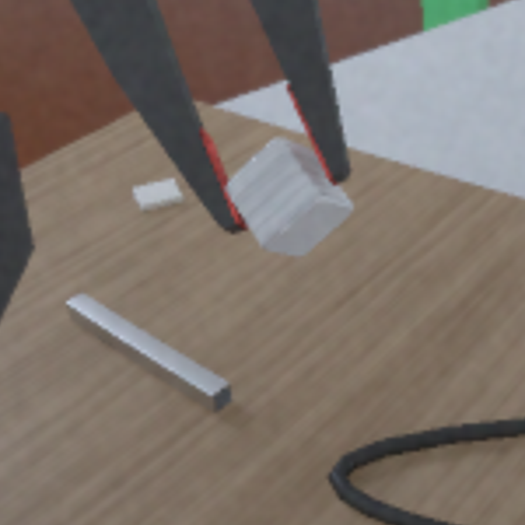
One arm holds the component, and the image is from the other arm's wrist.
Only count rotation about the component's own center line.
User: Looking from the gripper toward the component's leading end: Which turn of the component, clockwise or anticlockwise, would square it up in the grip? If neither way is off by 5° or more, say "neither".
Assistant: Anticlockwise
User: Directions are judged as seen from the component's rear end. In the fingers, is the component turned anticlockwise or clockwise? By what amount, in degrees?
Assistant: Clockwise, 16°
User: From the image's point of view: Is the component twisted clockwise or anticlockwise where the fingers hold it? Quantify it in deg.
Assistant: Anticlockwise, 16°
